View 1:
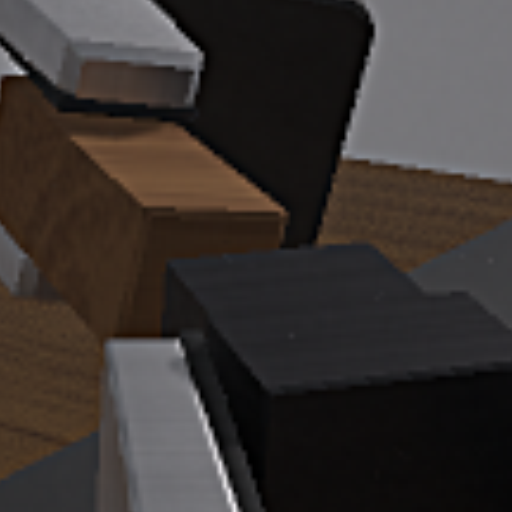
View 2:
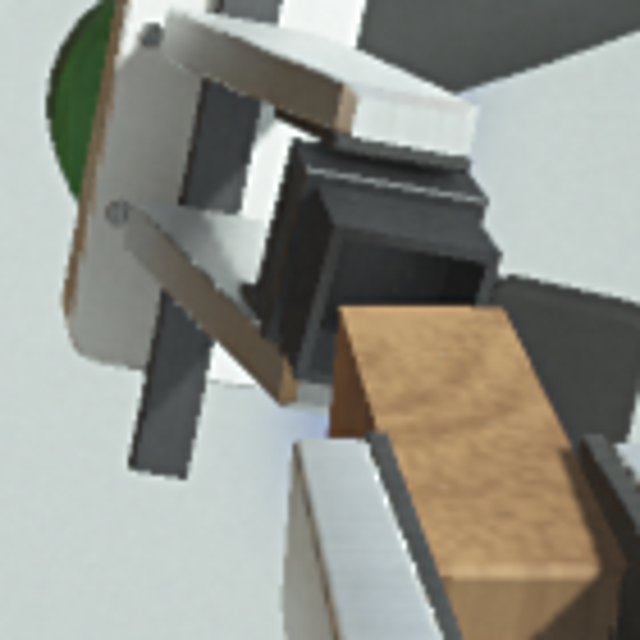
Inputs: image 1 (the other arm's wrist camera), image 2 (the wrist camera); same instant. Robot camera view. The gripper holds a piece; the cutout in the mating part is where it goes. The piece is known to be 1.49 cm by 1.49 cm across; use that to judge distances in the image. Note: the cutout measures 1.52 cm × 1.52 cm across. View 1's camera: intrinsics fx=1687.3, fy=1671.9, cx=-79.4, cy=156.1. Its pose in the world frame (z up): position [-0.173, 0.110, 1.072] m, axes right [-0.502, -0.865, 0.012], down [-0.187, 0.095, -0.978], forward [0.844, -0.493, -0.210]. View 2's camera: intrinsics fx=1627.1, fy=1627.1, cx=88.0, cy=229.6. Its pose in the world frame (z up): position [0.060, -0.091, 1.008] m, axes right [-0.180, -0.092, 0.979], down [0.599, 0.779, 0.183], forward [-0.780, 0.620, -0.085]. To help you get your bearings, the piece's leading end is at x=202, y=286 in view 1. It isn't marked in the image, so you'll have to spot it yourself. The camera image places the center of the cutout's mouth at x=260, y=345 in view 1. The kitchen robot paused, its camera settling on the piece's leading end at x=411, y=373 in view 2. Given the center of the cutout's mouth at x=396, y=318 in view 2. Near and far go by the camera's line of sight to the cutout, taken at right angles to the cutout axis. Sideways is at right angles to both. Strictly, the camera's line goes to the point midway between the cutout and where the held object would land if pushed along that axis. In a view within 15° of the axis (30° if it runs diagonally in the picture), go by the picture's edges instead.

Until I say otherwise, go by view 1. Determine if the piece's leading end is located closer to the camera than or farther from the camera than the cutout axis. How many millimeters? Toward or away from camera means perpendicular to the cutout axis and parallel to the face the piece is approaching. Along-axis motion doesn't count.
2.0 mm farther
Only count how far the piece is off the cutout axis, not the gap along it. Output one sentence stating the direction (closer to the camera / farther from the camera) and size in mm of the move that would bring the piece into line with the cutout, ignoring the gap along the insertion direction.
Move it 2.0 mm closer to the camera.
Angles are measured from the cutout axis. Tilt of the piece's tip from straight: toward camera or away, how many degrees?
Away, 3°
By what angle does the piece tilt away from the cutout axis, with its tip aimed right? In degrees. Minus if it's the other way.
+4
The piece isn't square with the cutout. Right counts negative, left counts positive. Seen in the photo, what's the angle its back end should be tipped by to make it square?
-4°
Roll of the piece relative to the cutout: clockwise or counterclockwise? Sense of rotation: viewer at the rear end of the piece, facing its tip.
Counterclockwise
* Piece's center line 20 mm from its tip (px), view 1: x=116, y=203
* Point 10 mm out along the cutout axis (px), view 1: x=216, y=293
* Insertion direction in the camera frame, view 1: [0.21, 0.36, -0.91]
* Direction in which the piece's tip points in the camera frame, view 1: [0.29, 0.36, -0.89]
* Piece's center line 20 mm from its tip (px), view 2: x=455, y=497
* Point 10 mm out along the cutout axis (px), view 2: x=416, y=360
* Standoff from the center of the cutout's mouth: 15.3 mm
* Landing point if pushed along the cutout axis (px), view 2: x=381, y=307
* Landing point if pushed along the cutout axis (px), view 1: x=267, y=364
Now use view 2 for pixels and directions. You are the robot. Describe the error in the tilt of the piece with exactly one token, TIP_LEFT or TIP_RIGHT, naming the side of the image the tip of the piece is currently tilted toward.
TIP_RIGHT
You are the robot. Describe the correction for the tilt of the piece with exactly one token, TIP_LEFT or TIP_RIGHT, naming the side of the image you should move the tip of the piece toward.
TIP_LEFT
